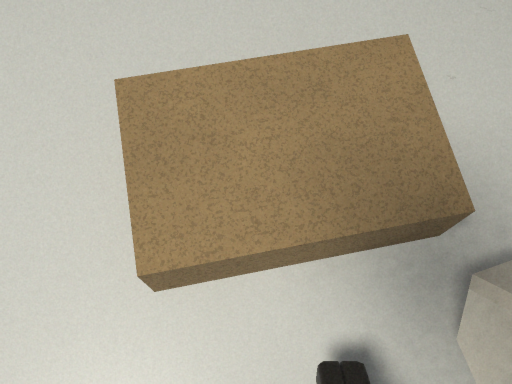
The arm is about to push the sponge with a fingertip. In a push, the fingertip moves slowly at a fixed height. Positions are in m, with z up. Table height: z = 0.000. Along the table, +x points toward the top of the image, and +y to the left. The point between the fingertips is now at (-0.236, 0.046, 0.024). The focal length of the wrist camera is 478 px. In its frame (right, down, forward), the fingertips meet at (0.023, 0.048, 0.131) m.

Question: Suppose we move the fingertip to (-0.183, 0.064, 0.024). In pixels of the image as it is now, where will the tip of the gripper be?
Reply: (270, 187)

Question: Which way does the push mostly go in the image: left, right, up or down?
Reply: up

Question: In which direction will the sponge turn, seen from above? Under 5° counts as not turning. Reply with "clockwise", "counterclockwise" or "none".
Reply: clockwise
